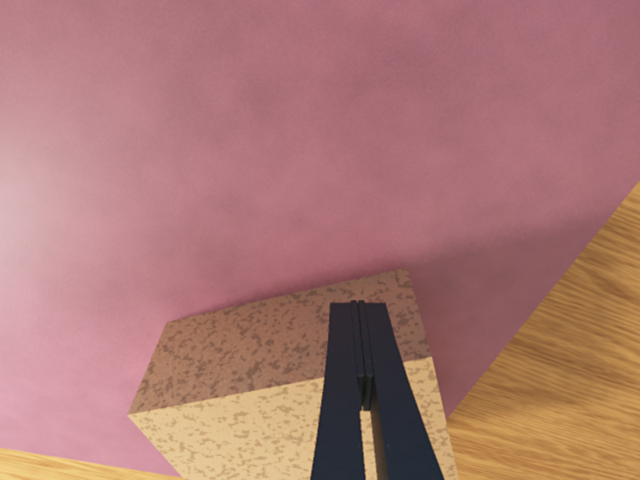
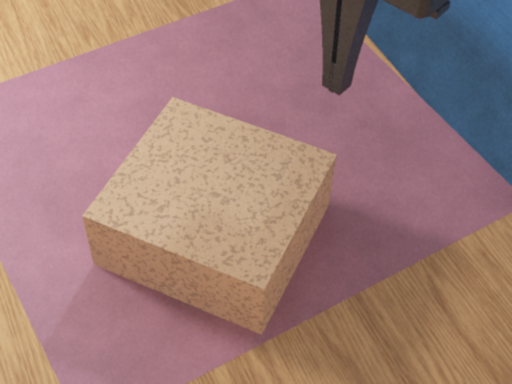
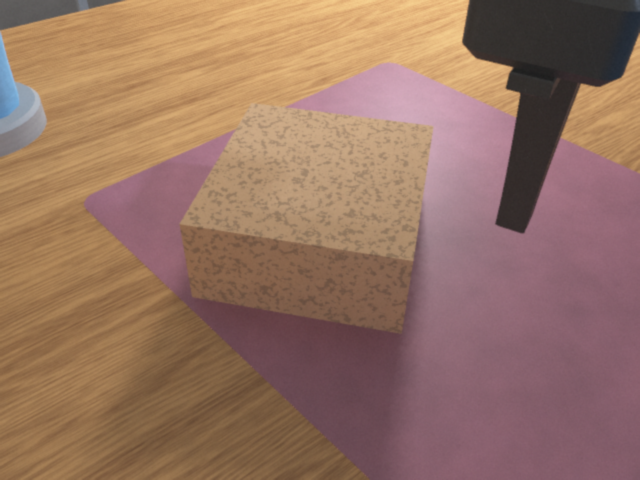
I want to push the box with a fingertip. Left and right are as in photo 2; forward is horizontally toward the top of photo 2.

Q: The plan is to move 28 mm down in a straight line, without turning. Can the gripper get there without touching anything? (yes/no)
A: yes
